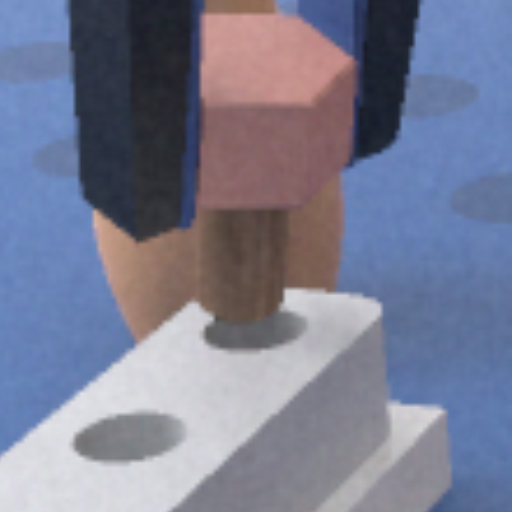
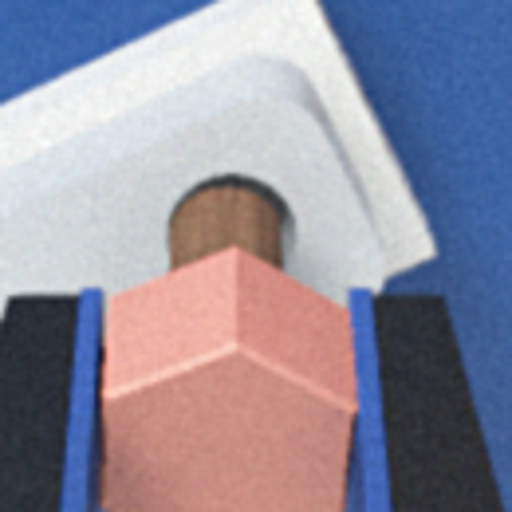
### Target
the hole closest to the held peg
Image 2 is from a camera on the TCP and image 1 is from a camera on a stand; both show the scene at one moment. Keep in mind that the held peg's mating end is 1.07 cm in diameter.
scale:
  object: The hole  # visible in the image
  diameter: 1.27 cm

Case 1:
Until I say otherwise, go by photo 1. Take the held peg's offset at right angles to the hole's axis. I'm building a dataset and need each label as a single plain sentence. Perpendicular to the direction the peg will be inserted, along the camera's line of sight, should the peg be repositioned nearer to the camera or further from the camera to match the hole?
It should be repositioned nearer to the camera.
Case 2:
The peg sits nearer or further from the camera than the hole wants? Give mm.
Further, 1.3 mm.
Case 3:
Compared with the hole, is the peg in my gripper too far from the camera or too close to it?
It's too far from the camera.
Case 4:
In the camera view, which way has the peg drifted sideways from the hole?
To the left
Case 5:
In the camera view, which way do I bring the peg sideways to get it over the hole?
To the right
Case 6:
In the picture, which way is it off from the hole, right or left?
left
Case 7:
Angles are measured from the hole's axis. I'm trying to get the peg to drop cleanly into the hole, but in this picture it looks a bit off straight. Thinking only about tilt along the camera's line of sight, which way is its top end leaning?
Toward the camera
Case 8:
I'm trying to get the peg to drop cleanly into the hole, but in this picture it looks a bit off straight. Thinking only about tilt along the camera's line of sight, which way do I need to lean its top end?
Away from the camera
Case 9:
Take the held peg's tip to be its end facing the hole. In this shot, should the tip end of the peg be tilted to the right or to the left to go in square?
It should be tilted to the right.
